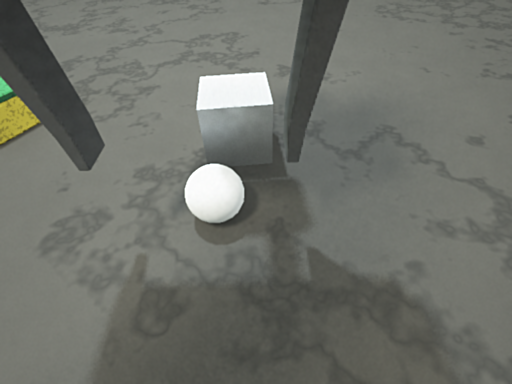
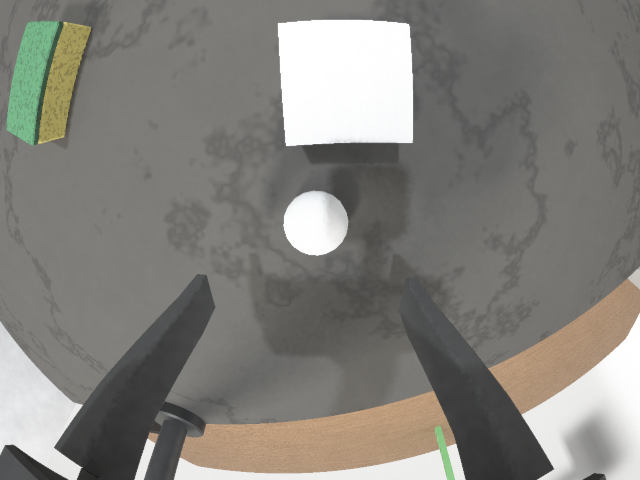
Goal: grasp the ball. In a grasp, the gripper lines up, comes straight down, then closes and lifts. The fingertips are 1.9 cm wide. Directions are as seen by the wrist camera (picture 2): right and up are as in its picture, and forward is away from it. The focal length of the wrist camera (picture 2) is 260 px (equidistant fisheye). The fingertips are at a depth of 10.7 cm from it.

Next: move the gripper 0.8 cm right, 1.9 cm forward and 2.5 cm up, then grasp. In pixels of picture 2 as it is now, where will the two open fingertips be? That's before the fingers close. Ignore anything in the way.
(239, 236) and (406, 238)

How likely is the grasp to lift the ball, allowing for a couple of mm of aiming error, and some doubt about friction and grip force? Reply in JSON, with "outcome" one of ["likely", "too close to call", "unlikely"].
{"outcome": "unlikely"}

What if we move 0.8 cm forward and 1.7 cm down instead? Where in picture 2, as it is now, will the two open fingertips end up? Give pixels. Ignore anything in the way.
(220, 322) and (395, 326)

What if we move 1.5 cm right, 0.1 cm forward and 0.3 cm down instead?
(243, 300) and (431, 300)
